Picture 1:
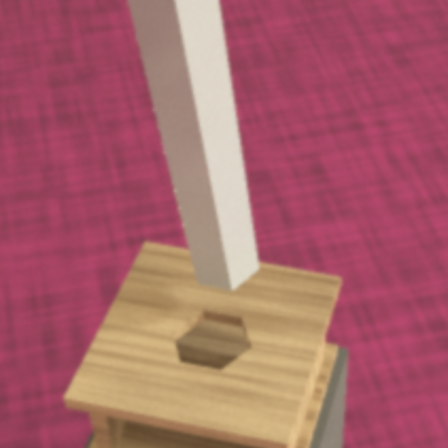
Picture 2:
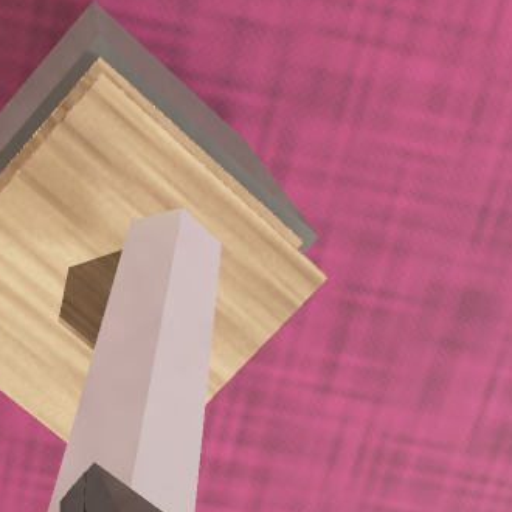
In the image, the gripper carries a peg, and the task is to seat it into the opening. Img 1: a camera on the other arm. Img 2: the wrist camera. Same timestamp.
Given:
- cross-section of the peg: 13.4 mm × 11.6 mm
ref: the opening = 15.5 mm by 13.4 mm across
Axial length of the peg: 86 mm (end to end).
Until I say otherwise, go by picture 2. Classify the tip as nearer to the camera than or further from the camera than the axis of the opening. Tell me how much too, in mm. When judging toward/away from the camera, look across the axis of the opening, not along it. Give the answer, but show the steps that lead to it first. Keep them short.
Picture 2: tip at (170, 254), opening at (111, 303)
Picture 1: tip at (224, 263), opening at (211, 339)
Let g be the gap along the axis, d the offset away from picture 2's camera, and s the offset to the right in picture 2
s ≈ 8.5 mm
In picture 2 it looks -5.6 mm out along the axis: 0.29 g + 0.95 d - 0.09 s = -5.6
In picture 1 it looks 13.8 mm out along the axis: 0.67 g - 0.64 d + 0.37 s = 13.8
Solving: g = 8.5 mm, d = -7.7 mm
=> 7.7 mm nearer
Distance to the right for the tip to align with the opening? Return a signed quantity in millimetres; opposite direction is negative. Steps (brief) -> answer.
Tip at (170, 254), opening at (111, 303)
Gap along the axis ≈ 8.6 mm
Pushed straight in, it lands at (165, 238)
Its miss has a component of 63.6 px to the right
Scale that way ≈ 7.46 px/mm
Offset = 63.6 / 7.46 = 8.5 mm
=> -8.5
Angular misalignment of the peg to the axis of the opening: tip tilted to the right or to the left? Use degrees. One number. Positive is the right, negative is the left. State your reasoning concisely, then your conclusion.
Tip at (170, 254)
50 mm back along its center line: (129, 462)
If it were straight, that would be at (207, 396)
The difference has a component of 87.6 px to the left
At about 11.17 px/mm, that's 87.6 / 11.17 = 7.8 mm
Its back end leans asin(7.8 / 50) = 9° that way, so its tip points to the right
=> 9
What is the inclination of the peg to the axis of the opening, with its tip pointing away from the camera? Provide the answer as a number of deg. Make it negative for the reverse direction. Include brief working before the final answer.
If it were straight, the peg would be seen about 15° from end-on
It's seen about 22° from end-on
Its back end leans 22 - 15 = 7° further from the camera, so its tip points nearer to the camera
=> -7
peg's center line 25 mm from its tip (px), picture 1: (207, 174)
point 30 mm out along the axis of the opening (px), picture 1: (200, 215)
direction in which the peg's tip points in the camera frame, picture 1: [0.03, 0.52, 0.85]
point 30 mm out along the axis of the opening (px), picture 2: (117, 380)
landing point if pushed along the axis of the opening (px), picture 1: (226, 295)
